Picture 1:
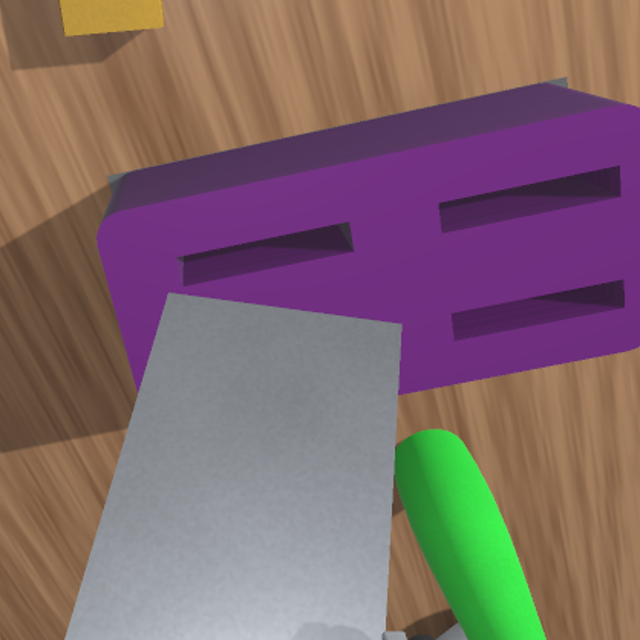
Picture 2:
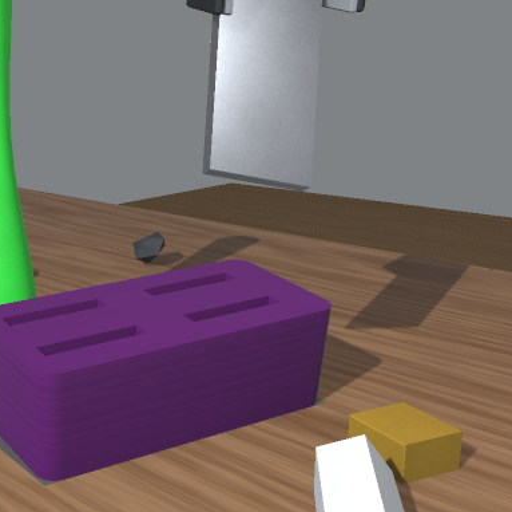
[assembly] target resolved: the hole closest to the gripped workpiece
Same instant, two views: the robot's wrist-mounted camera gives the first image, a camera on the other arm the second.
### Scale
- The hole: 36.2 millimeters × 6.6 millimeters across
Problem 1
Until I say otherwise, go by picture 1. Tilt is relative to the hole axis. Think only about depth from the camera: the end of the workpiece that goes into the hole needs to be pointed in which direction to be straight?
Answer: Away from the camera
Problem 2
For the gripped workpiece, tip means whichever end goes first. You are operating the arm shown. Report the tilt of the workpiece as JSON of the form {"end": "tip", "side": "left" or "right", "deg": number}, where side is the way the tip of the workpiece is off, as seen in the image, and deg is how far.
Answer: {"end": "tip", "side": "right", "deg": 20}
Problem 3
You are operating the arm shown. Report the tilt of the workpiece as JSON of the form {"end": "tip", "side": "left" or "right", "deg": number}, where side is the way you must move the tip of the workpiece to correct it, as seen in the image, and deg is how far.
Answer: {"end": "tip", "side": "left", "deg": 20}
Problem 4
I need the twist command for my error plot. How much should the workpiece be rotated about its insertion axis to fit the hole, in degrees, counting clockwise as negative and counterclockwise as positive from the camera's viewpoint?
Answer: 13°
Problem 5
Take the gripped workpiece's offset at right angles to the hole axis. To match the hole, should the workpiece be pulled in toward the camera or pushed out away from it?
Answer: Pushed out
